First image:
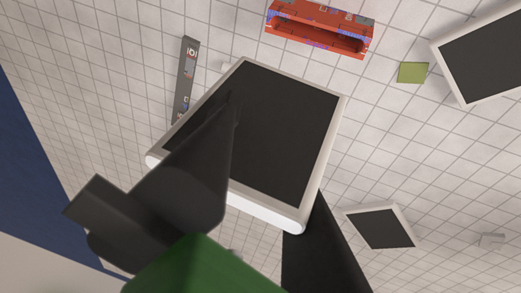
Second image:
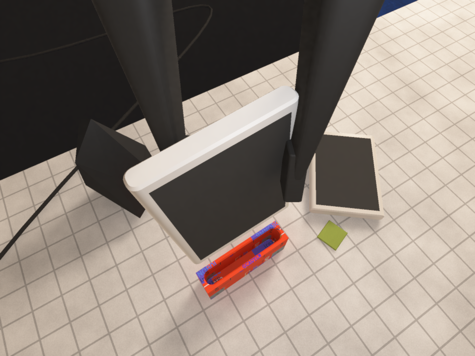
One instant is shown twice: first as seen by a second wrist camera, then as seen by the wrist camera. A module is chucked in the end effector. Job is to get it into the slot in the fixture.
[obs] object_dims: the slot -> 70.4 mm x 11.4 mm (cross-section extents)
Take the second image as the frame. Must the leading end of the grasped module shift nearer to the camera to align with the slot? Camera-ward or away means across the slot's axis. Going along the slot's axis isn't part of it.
no
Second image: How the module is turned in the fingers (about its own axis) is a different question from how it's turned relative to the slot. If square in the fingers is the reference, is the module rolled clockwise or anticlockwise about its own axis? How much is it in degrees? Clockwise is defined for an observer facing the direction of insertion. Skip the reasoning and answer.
32 deg anticlockwise
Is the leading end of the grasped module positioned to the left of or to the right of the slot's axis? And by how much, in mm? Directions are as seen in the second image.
3.0 mm left
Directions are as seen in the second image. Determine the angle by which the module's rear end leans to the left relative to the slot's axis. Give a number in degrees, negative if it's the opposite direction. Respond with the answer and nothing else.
6
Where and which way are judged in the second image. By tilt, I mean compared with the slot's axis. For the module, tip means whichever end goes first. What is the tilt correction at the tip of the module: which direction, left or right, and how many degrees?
Left, 6°
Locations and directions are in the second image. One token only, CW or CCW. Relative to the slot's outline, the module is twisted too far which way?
CW
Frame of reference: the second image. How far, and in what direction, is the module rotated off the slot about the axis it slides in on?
2 degrees clockwise
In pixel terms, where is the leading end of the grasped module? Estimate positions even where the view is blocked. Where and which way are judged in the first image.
(291, 81)
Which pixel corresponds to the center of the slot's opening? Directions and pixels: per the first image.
(316, 35)
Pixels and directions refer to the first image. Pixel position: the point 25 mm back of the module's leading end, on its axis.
(278, 102)
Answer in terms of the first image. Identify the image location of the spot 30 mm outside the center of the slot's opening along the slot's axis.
(308, 55)
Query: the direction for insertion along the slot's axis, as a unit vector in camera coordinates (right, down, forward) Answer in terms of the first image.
[0.29, -0.68, 0.67]
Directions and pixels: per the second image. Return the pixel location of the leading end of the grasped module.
(240, 228)
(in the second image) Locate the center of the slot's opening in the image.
(243, 254)
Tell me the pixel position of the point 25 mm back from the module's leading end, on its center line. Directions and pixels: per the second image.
(236, 212)
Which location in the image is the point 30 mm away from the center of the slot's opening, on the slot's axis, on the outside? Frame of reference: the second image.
(244, 243)
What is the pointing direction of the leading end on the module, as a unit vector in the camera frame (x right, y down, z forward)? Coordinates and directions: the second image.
[0.11, 0.50, 0.86]
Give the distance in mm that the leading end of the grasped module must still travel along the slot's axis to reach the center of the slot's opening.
64.3 mm
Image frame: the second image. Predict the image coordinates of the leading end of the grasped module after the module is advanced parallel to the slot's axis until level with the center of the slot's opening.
(239, 256)
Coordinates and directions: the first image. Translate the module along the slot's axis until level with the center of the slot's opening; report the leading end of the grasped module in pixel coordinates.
(311, 33)
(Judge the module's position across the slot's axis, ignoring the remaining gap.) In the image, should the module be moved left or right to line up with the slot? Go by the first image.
Right
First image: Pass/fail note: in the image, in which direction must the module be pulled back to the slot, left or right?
Right
